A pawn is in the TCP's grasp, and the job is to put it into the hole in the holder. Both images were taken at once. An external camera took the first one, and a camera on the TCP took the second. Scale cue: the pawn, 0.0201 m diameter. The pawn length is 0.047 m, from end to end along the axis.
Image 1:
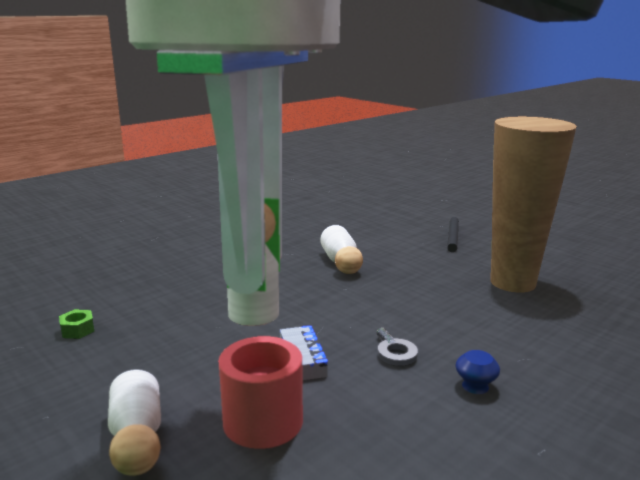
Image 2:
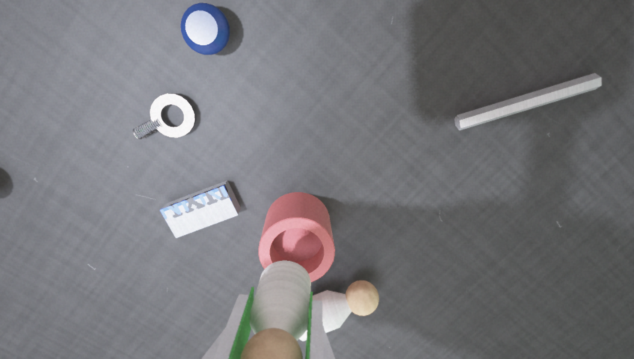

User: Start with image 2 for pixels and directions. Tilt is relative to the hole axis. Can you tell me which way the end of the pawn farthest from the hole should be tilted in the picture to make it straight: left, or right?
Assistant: Right
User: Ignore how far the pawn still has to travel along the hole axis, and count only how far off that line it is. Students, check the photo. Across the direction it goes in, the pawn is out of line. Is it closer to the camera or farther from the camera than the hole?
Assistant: Farther
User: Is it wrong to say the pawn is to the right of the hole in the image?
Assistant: Yes
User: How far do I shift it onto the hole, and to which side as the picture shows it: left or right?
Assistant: 3.9 mm to the right
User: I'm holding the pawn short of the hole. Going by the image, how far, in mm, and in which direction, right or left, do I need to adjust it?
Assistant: 3.9 mm, right
